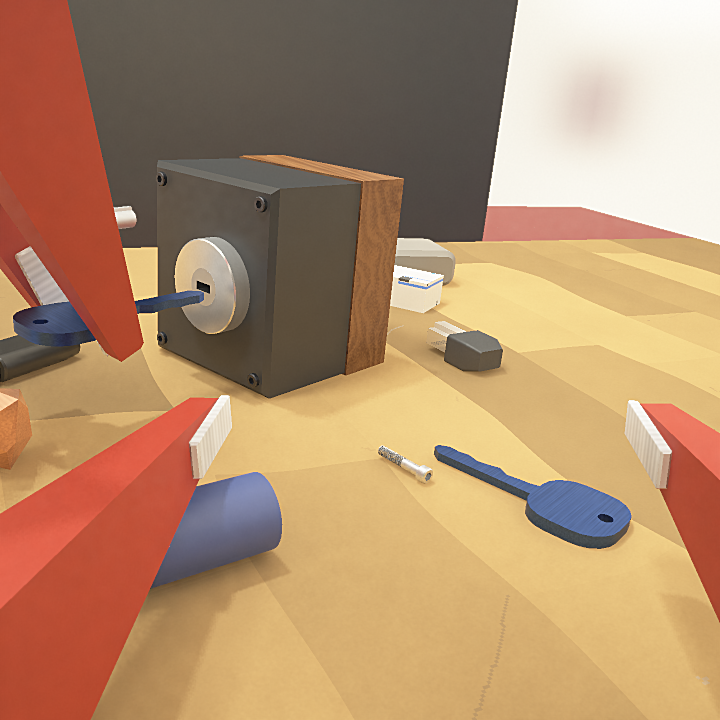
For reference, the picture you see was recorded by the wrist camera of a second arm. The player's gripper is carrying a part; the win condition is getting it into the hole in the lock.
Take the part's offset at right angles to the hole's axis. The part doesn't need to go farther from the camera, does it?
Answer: Yes, it does.
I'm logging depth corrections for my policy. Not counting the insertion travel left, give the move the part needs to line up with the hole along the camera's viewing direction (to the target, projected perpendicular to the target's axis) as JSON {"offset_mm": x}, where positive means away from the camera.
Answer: {"offset_mm": 6.8}
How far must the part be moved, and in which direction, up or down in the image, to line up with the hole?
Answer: 2.6 mm up
